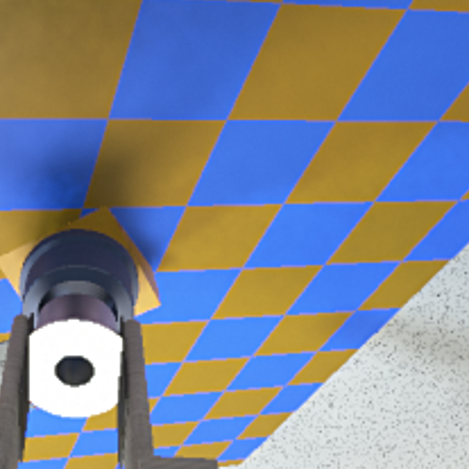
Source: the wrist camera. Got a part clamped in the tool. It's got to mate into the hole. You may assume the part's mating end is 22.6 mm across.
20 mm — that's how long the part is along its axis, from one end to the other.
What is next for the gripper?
It's lined up and straight, so guide it straight in.
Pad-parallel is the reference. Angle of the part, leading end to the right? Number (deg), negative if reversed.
0.0
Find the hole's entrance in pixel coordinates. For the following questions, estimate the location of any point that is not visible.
[77, 315]
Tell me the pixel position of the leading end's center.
[76, 328]
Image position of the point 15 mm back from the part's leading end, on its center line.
[74, 360]
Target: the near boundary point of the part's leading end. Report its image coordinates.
[77, 293]
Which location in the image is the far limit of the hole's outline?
[75, 348]
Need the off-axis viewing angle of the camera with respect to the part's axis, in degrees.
33.6°
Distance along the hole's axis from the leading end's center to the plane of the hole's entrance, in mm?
6.3 mm
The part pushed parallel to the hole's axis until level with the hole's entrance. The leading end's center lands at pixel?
[76, 316]
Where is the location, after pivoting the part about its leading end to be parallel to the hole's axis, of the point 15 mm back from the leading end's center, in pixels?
[74, 360]
